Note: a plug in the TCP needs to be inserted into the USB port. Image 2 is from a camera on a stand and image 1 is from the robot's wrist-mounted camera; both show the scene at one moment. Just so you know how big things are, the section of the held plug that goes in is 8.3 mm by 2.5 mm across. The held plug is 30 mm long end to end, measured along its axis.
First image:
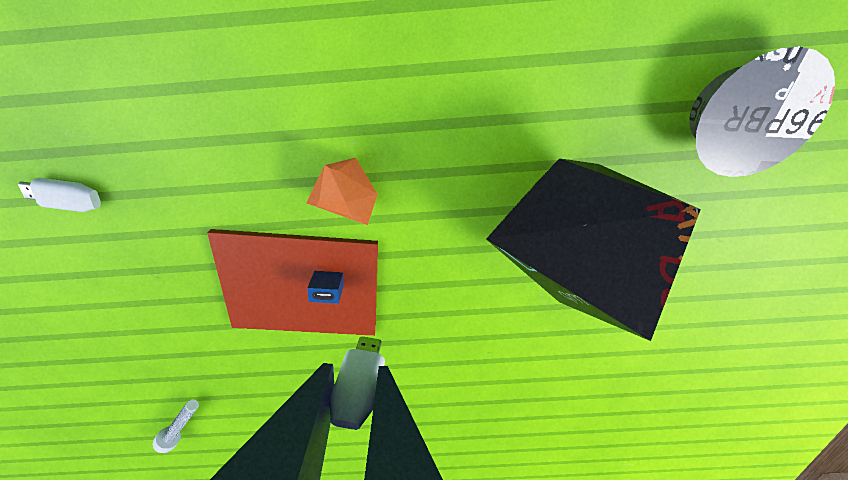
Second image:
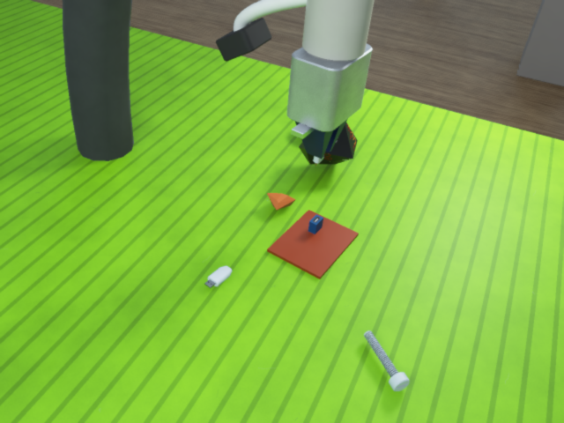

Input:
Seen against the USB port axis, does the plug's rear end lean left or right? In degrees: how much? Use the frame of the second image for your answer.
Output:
3 degrees right

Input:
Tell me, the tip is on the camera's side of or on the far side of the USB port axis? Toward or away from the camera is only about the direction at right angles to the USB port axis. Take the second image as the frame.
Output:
far side

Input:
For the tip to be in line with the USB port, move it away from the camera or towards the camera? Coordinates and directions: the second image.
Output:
towards

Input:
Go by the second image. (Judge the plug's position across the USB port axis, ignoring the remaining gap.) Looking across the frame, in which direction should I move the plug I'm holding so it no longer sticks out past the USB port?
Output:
To the right.

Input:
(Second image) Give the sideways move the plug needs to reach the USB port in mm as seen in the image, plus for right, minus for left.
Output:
+8 mm

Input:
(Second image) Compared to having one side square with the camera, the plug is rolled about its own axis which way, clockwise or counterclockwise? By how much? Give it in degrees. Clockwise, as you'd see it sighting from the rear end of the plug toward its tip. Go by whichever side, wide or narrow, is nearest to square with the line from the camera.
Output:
Can't tell exactly from this view: somewhere between 62 degrees clockwise and 15 degrees clockwise. A closer look or another angle would help.

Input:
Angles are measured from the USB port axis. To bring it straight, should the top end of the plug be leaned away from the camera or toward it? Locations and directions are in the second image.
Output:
Lean it 10 degrees away from the camera.

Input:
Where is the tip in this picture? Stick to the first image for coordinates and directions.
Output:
x=370, y=339

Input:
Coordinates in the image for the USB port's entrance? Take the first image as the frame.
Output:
x=323, y=295

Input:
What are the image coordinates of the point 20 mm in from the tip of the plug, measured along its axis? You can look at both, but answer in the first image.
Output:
x=354, y=392

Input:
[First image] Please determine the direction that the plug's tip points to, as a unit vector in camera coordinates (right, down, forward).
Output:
[0.14, -0.62, 0.77]

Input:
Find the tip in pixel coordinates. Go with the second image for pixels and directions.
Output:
x=317, y=164

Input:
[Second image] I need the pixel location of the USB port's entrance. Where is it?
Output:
x=316, y=219

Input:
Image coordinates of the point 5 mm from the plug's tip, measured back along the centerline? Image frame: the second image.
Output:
x=318, y=160

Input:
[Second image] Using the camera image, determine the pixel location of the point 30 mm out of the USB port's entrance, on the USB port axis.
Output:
x=319, y=197

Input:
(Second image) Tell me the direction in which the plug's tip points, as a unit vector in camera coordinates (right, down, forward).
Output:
[-0.09, 0.63, 0.77]

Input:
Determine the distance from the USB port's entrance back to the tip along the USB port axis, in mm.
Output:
47

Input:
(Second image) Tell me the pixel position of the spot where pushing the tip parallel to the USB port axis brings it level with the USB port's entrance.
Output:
x=312, y=198

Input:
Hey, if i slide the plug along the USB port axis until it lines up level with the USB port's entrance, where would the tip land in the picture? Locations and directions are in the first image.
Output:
x=382, y=263

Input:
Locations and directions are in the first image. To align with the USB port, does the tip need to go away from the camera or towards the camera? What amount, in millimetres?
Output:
28 mm away

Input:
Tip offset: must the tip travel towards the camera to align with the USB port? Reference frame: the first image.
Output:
no
